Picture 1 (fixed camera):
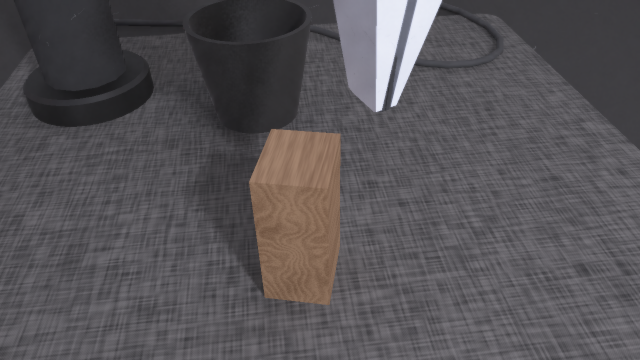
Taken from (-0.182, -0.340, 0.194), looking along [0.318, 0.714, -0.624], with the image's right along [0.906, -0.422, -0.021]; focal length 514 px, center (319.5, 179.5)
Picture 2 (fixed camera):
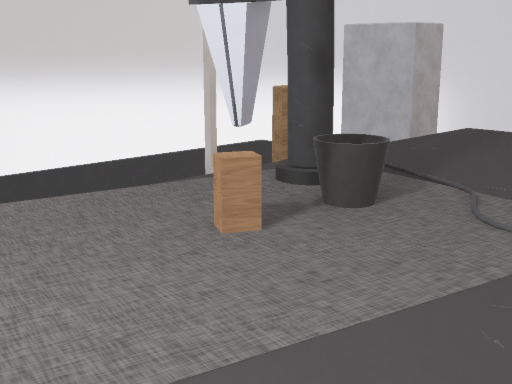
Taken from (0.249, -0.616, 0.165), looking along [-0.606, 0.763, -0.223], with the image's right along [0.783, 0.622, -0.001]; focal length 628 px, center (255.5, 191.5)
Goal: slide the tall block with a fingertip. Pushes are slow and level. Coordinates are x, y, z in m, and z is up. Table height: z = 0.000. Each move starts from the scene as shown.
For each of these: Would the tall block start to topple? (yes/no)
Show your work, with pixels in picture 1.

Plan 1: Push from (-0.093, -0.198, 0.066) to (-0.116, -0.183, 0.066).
Center of mass: (301, 219)
Path: (377, 170) to (311, 165)
The push is 0.066 m up, and the edge of the base is 0.015 m past the center of mass.
Tipping takes table friction over about 0.2, and most tables have more.
Answer: yes

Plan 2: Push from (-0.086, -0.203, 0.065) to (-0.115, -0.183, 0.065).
Center of mass: (301, 219)
Path: (399, 173) to (312, 166)
The push is 0.065 m up, and the edge of the base is 0.015 m past the center of mass.
Tipping takes table friction over about 0.2, and most tables have more.
Answer: yes
